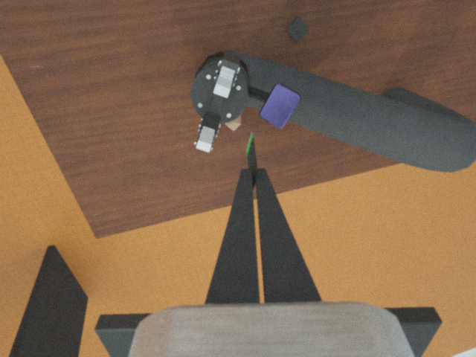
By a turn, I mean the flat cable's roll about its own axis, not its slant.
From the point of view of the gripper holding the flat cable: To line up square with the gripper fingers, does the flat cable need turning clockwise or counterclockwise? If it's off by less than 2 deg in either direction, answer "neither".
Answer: counterclockwise
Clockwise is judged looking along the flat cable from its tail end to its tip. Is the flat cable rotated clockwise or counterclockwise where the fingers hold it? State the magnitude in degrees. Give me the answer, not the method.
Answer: clockwise, 17 deg
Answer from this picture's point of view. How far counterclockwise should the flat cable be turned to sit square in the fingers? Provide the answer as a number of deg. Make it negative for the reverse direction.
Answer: +17
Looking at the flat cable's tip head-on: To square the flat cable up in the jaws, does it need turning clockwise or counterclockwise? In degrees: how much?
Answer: clockwise, 17 deg
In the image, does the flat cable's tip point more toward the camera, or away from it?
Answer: away
